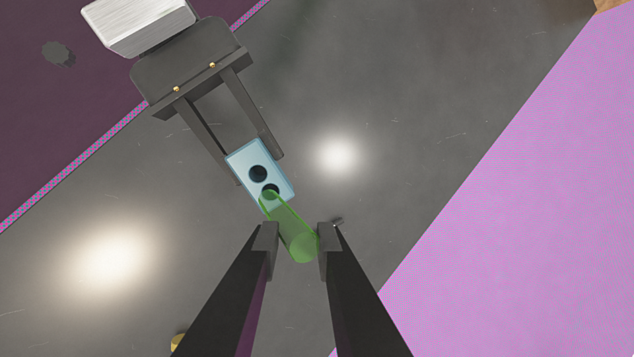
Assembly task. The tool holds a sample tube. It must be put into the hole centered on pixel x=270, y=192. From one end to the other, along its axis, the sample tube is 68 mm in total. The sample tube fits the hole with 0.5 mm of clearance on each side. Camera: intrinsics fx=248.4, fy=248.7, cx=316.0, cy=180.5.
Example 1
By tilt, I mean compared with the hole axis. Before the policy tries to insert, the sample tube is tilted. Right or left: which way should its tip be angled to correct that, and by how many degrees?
Right, 14 degrees

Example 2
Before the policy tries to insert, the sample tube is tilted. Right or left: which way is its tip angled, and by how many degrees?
Left, 14 degrees

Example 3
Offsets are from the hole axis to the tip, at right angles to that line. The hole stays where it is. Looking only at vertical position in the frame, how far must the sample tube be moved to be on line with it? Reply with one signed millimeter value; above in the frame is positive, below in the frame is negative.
-6.1 mm

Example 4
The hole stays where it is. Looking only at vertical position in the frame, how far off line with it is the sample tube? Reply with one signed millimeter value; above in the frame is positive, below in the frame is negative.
+6.1 mm

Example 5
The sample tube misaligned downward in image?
No
